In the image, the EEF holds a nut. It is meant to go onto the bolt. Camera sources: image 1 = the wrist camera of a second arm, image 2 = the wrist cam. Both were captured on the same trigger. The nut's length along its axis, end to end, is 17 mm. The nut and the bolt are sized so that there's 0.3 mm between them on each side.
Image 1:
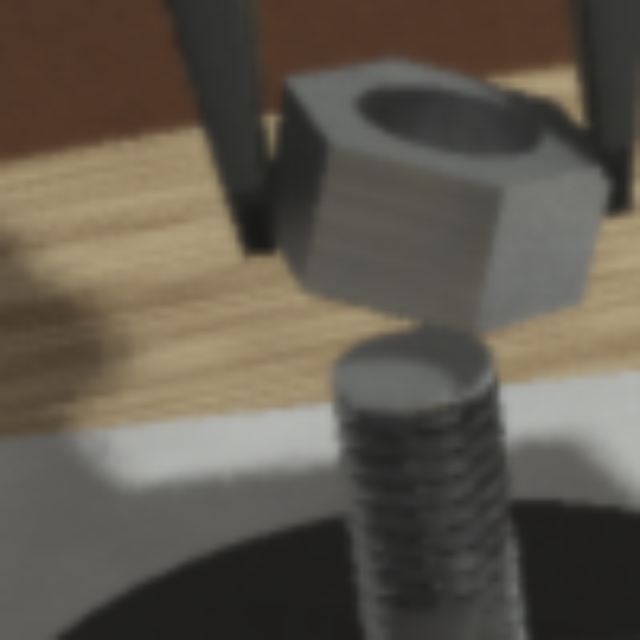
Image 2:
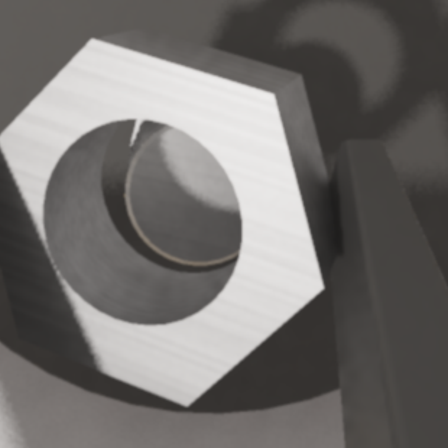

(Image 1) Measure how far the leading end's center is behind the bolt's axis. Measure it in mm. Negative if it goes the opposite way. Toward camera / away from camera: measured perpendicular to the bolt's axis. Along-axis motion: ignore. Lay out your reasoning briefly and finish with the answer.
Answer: Image 1: leading end at (419, 263), bolt at (411, 363)
Image 2: leading end at (185, 184), bolt at (199, 192)
Let g be the gap along the axis, d the offset away from image 1's camera, and s the offset to the right in image 1
s ≈ 2.1 mm
In image 1 it looks 10.7 mm out along the axis: 0.89 g + 0.45 d = 10.7
In image 2 it looks -1.2 mm out along the axis: 0.22 g + 0.96 d - 0.15 s = -1.2
Solving: g = 14.1 mm, d = -4.2 mm
Answer: -4.2
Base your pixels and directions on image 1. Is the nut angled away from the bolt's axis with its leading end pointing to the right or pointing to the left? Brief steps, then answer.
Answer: Leading end at (419, 263)
10 mm back along its center line: (436, 179)
If it were straight, that would be at (409, 180)
The difference has a component of 26.3 px to the right
At about 9.25 px/mm, that's 26.3 / 9.25 = 2.8 mm
Its back end leans asin(2.8 / 10) = 16° that way, so its leading end points to the left
Answer: Left
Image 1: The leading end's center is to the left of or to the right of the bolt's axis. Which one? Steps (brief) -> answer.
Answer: Leading end at (419, 263), bolt at (411, 363)
Gap along the axis ≈ 14.1 mm
Pushed straight on, it lands at (431, 377)
Its miss has a component of 18.4 px to the right
Scale that way ≈ 8.84 px/mm
Offset = 18.4 / 8.84 = 2.1 mm
Answer: Right
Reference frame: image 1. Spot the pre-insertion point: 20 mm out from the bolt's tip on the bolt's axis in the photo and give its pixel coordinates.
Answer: (393, 202)
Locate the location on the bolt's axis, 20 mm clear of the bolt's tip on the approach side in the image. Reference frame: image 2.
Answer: (206, 232)
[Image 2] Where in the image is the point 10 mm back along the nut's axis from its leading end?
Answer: (160, 205)
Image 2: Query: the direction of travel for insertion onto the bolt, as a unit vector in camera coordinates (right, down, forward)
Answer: [0.01, -0.06, 1.00]
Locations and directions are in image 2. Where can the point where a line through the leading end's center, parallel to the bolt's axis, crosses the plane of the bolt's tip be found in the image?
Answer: (183, 162)
